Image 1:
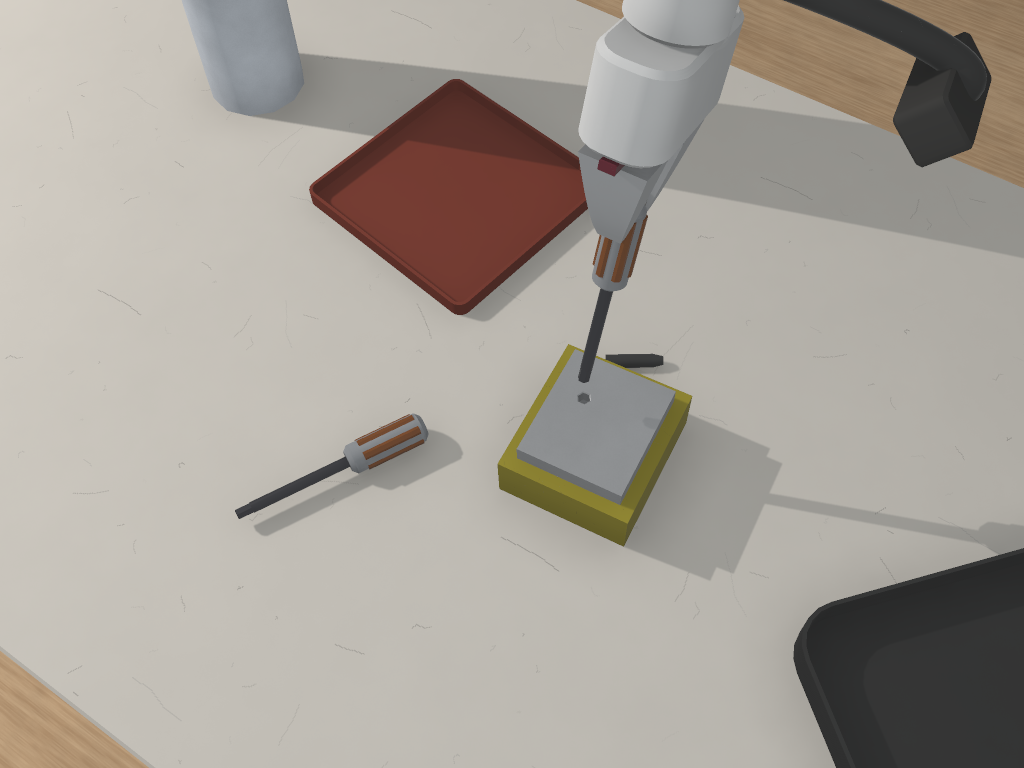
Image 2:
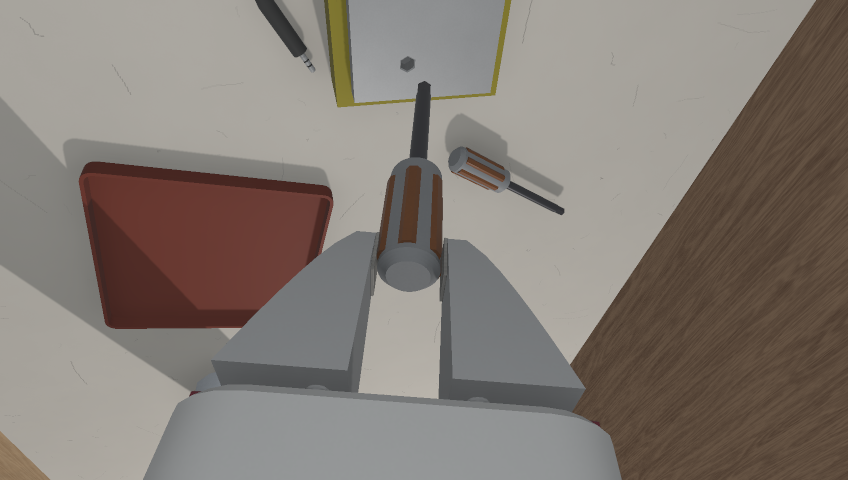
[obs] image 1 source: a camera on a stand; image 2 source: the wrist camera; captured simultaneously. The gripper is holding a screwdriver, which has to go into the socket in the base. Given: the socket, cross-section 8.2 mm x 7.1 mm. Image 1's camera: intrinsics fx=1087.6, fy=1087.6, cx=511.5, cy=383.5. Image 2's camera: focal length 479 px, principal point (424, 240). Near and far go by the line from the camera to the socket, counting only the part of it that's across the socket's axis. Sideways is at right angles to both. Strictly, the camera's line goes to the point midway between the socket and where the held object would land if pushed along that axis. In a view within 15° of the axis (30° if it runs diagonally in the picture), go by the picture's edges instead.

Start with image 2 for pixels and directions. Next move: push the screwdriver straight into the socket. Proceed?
No. Swing the screwdriver's rear end 13.2 degrees right and 8.9 degrees away from the camera, pivoting on its tip. Shift the screwdriver 3 mm left and 1 mm towards the camera. Then push it straight in.
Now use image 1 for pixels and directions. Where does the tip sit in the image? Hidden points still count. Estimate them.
(583, 379)
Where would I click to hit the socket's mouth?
(584, 397)
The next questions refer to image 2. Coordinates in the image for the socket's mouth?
(407, 64)
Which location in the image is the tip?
(424, 87)
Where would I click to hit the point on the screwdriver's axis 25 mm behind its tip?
(422, 110)
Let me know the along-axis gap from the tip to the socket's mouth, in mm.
26
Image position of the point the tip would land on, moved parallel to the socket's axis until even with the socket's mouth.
(413, 63)
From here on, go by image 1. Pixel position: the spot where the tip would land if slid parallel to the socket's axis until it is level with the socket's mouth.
(582, 401)
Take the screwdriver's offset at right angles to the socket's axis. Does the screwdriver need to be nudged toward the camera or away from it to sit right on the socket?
Away from it
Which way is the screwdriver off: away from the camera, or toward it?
toward
